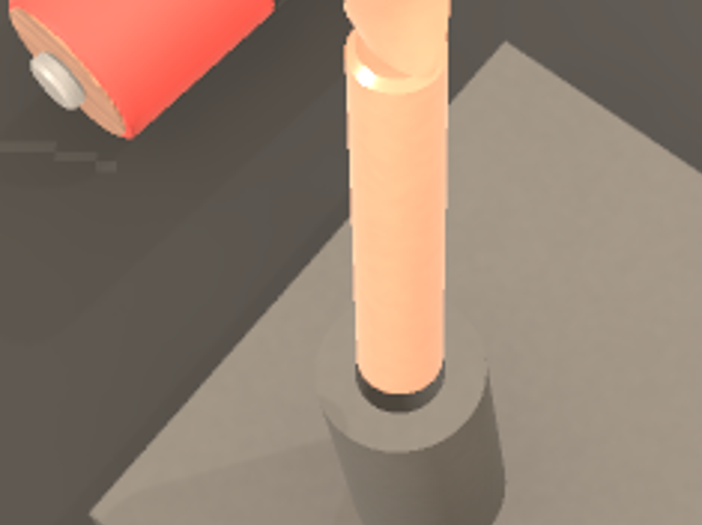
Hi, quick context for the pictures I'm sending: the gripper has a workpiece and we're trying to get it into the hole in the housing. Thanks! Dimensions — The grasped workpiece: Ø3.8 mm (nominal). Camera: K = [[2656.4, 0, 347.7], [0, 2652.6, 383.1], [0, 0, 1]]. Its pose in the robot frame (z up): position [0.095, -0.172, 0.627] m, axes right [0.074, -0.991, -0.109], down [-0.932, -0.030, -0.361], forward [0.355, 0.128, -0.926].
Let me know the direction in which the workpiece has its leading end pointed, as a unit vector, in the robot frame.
[-0.14, 0.08, -0.99]
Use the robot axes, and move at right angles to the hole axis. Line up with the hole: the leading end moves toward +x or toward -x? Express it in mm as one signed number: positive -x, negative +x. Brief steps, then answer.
Move to the right ≈ -0.1 mm, along [0.29, -0.96, 0.00]
Move further from the camera ≈ 1.7 mm, along [0.96, 0.29, 0.00]
x: -0.1 × 0.29 + 1.7 × 0.96 = 1.6 mm
Answer: -1.6
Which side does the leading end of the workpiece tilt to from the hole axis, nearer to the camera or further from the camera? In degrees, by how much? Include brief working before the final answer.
Leading end at [400, 360]
20 mm back along its center line: [397, 97]
If it were straight, that would be at [350, 160]
The difference has a component of 52.9 px further from the camera
At about 24.09 px/mm, that's 52.9 / 24.09 = 2.2 mm
Its tail end leans asin(2.2 / 20) = 6° that way, so its leading end points nearer to the camera
Answer: nearer, 6°
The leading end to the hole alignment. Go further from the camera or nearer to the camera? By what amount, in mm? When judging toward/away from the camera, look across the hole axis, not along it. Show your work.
Leading end at [400, 360], hole at [400, 370]
Gap along the axis ≈ 5.4 mm
Pushed straight in, it lands at [410, 404]
Its miss has a component of 35.1 px nearer to the camera
Scale that way ≈ 20.26 px/mm
Offset = 35.1 / 20.26 = 1.7 mm
Answer: further, 1.7 mm
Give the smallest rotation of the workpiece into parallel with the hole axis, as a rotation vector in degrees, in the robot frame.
[-4, -8, 0]
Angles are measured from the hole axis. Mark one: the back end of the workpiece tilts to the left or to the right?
right
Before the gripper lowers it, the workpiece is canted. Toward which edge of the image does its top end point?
Right
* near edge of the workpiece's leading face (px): [409, 397]
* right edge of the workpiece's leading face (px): [441, 352]
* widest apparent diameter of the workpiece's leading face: 86 px
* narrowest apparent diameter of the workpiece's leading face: 74 px
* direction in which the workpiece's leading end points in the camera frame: [0.02, 0.48, 0.88]
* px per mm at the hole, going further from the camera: 20.2
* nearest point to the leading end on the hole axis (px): [389, 325]
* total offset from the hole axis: 1.7 mm
